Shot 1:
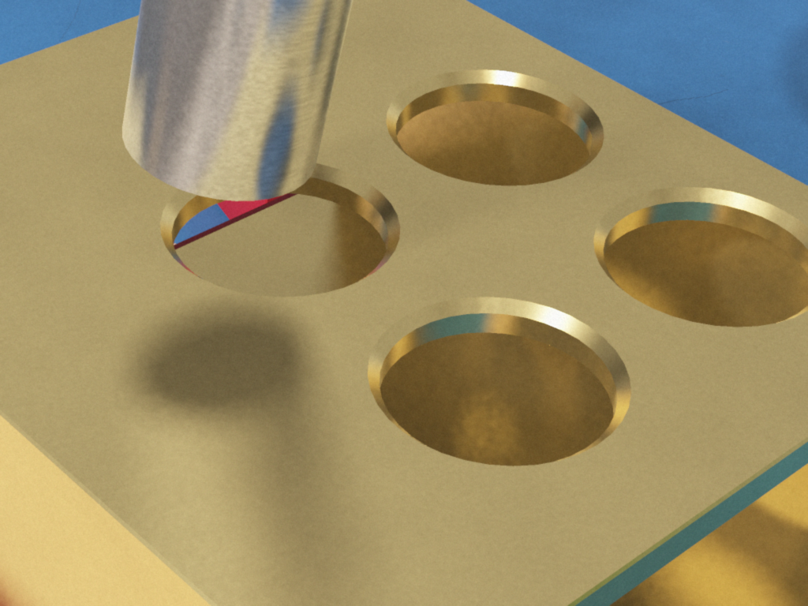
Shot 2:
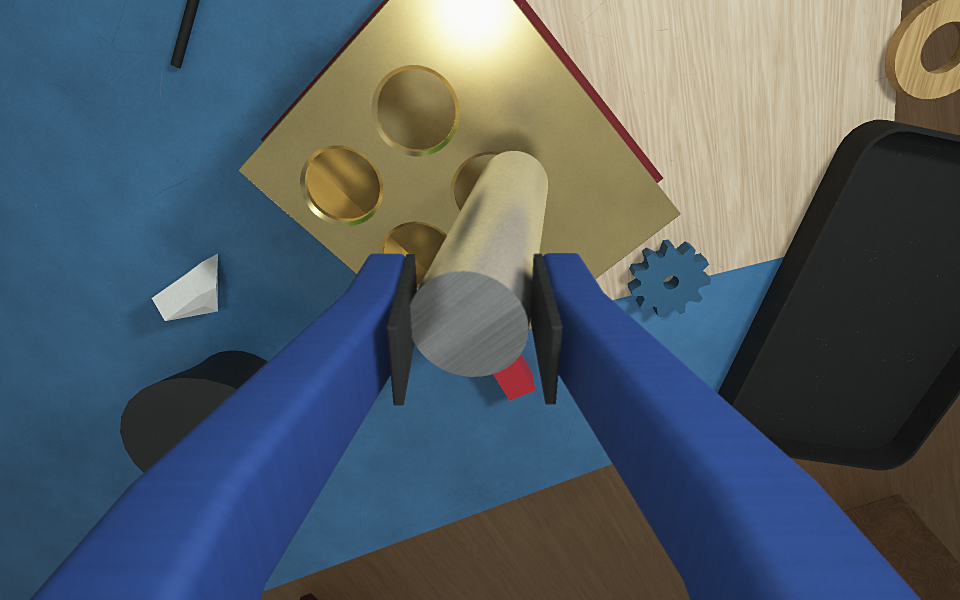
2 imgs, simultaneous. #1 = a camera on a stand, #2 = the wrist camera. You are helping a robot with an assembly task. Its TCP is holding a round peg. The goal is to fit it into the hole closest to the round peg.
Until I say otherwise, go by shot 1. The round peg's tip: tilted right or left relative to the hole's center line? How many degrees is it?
Left, 9 degrees
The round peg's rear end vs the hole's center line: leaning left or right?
Right
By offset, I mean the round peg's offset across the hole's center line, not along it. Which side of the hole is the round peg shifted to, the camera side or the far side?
The camera side, 9.0 mm.
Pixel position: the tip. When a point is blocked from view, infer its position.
x=220, y=143
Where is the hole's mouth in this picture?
x=280, y=224
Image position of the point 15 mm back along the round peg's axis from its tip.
x=236, y=55
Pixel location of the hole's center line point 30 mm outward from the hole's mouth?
x=284, y=56
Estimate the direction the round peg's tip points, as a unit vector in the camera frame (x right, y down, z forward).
[-0.22, 0.78, 0.59]
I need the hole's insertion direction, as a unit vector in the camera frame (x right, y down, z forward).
[-0.06, 0.79, 0.60]
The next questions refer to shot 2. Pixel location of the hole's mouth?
x=491, y=192
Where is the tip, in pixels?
x=513, y=185
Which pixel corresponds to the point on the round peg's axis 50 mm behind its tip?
x=500, y=227
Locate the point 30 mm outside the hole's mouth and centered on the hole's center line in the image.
x=493, y=214
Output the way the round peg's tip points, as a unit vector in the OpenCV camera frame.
[0.15, -0.46, 0.87]
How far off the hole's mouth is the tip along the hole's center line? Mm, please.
20.4 mm
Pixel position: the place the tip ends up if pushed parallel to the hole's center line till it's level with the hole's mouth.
x=510, y=172
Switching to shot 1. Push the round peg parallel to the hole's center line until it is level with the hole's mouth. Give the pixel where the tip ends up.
x=220, y=257
